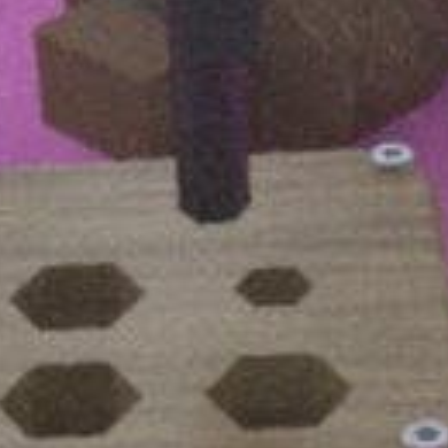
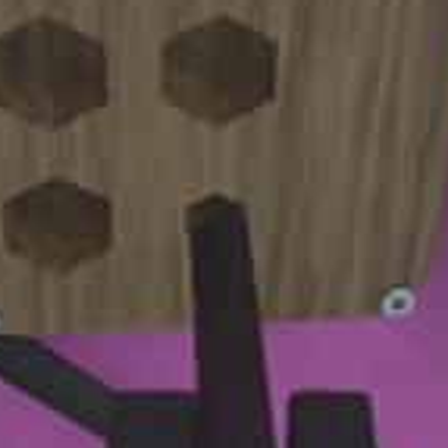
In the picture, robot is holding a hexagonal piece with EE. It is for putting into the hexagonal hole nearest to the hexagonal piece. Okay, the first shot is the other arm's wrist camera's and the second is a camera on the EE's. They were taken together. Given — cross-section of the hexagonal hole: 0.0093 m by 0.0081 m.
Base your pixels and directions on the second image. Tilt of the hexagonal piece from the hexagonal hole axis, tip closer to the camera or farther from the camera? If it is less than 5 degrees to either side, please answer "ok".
ok

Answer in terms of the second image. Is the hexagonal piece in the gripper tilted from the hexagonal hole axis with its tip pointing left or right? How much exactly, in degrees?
1 degree right

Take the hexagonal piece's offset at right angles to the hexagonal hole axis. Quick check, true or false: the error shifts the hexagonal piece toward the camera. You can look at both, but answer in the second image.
True

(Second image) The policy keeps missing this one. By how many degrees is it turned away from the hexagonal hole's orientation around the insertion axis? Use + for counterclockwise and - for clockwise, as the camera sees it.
5°

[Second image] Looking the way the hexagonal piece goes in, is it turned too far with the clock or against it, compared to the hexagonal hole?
Against it
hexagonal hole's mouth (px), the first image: [274, 287]
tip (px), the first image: [214, 206]
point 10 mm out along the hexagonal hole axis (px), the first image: [271, 210]
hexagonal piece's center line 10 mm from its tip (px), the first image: [210, 127]
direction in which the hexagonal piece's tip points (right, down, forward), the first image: [0.08, 0.78, 0.62]
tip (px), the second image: [219, 238]
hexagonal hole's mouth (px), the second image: [215, 221]
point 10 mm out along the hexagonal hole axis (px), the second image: [221, 273]
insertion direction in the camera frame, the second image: [-0.13, -0.51, 0.85]
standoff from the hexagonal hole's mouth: 11.0 mm
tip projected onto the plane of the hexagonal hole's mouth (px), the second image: [213, 182]
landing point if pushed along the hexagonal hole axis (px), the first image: [219, 291]
